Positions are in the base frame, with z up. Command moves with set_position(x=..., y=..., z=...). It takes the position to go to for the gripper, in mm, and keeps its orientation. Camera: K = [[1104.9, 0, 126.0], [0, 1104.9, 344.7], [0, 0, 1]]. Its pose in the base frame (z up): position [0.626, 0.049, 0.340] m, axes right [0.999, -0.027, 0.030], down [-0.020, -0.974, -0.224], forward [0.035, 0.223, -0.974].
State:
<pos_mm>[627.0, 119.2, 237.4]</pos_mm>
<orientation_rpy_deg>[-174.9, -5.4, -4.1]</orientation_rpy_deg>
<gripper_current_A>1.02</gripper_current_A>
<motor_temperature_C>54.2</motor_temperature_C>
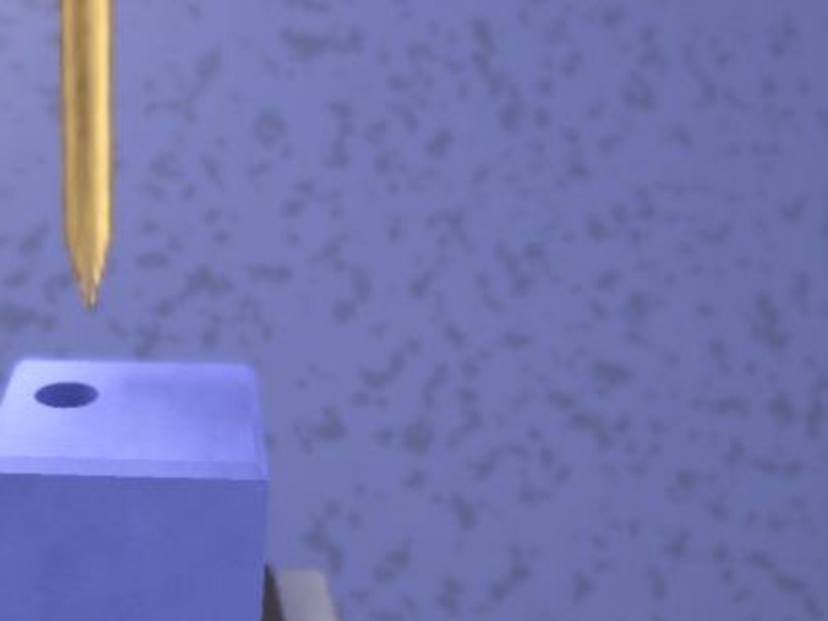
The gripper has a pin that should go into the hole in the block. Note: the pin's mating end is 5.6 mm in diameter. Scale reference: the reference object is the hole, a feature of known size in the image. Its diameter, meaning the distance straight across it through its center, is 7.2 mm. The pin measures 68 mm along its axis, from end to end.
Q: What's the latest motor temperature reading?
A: 54.2 C
